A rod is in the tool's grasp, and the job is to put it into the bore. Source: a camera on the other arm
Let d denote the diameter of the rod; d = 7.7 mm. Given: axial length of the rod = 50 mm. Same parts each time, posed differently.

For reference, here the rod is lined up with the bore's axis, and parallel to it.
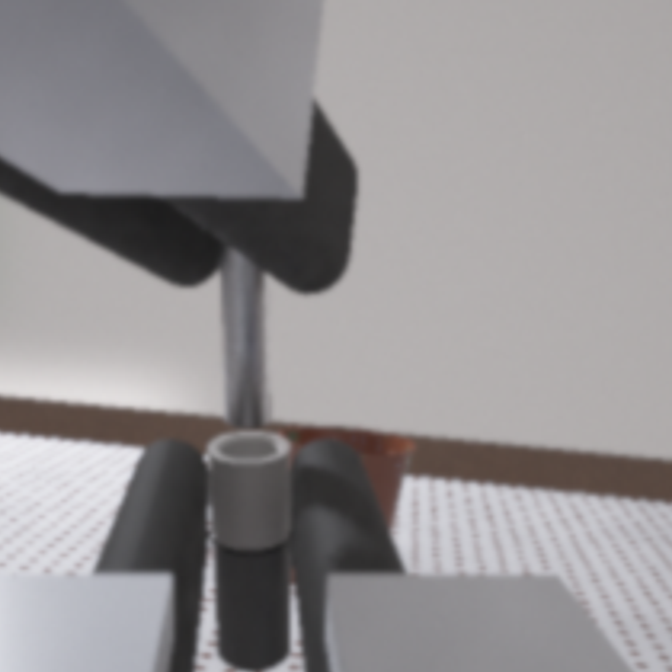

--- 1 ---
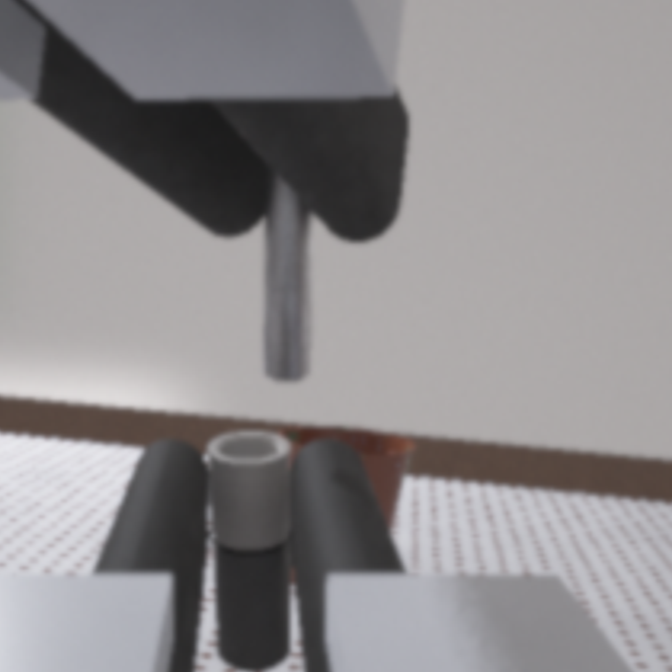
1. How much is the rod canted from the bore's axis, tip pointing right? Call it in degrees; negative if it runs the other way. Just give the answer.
-1
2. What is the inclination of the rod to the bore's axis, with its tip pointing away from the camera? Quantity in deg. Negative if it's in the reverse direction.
0
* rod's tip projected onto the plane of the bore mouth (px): (287, 446)

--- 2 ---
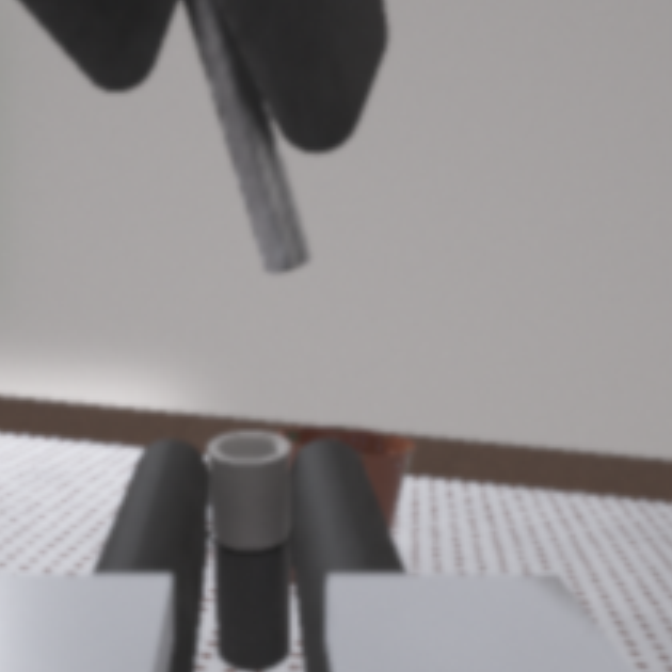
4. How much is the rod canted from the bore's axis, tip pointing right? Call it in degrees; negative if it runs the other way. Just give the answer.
16
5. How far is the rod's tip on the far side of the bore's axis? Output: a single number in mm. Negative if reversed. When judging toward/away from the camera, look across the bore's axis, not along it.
-1.7
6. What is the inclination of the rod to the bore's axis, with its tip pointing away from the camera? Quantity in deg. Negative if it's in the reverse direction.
-4
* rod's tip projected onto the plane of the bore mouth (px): (291, 450)

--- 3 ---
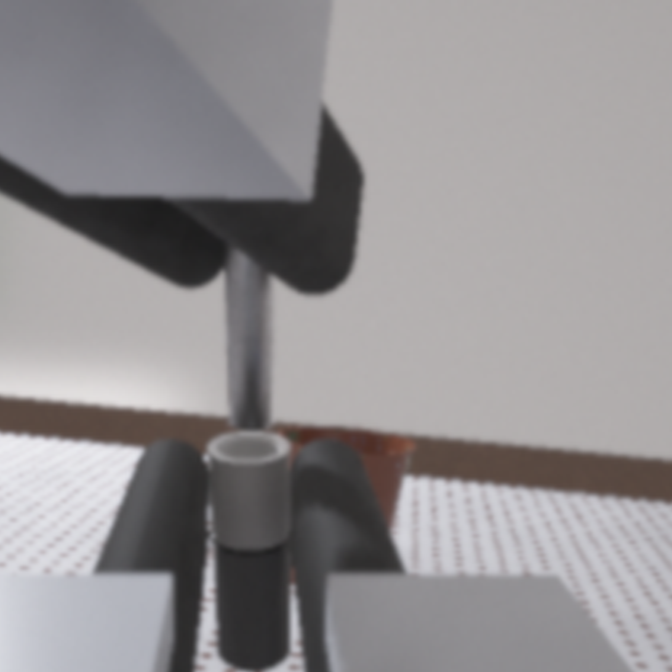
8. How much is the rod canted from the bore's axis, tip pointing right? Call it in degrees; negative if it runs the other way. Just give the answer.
0
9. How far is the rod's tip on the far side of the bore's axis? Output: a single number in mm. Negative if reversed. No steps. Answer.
-1.2
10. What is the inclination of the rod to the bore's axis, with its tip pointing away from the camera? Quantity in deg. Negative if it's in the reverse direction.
0
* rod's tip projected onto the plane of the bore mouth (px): (252, 449)

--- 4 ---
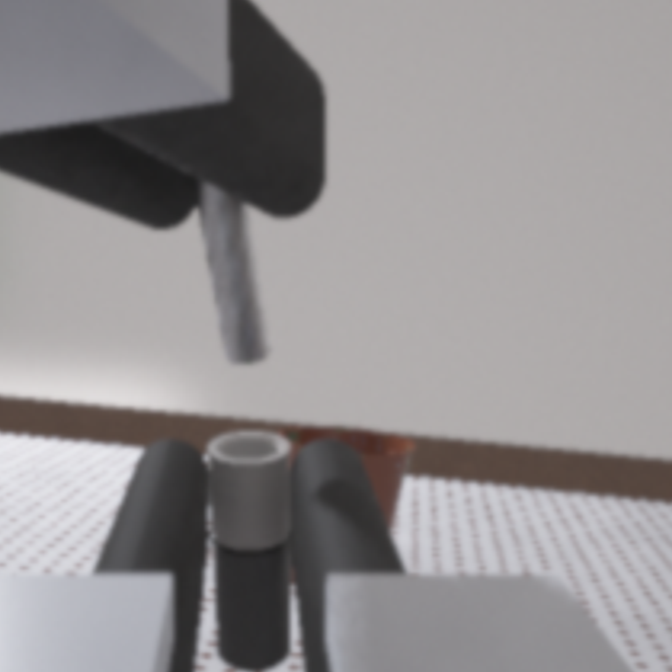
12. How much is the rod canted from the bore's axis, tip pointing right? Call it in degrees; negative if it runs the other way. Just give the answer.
8
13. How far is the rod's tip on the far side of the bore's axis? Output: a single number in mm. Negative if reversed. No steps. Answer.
1.8
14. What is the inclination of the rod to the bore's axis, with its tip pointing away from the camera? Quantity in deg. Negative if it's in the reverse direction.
2
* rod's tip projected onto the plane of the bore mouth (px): (251, 442)

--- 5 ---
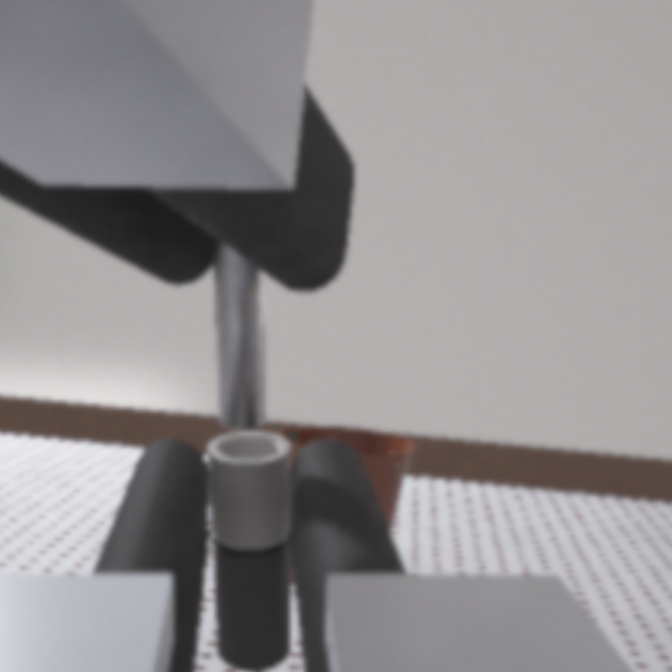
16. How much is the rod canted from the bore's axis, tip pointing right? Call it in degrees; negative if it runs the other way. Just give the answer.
0
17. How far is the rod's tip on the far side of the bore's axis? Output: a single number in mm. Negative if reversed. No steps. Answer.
-3.4
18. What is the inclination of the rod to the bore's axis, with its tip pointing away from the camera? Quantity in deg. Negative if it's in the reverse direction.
0
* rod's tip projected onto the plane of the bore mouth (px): (243, 454)

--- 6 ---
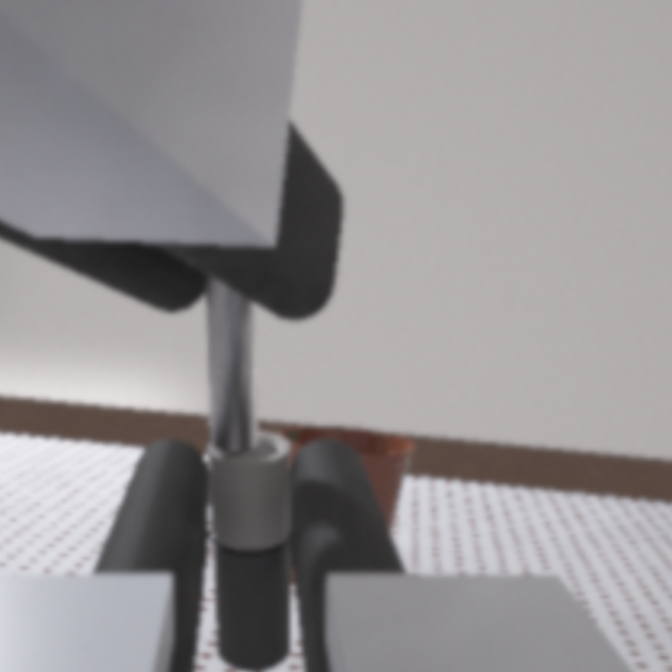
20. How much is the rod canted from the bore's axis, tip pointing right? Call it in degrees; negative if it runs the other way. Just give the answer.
0
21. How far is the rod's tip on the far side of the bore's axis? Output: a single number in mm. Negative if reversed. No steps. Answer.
-1.6
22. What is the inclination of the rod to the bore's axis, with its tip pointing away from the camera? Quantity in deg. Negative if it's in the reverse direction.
0
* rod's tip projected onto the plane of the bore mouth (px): (234, 450)

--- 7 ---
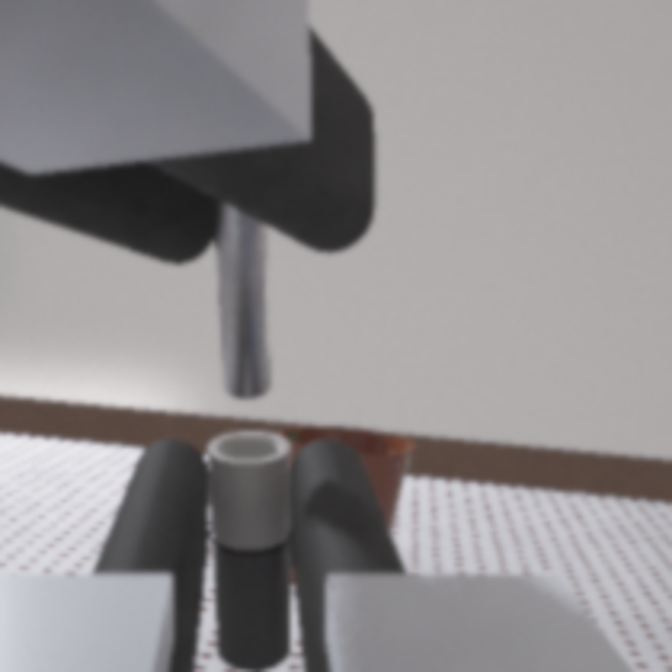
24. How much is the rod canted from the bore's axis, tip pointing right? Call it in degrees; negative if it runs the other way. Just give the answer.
1
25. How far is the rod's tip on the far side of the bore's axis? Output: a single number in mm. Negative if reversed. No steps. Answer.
-4.4
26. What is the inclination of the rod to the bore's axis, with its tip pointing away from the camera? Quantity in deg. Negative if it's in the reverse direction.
12
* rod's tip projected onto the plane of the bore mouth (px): (249, 457)
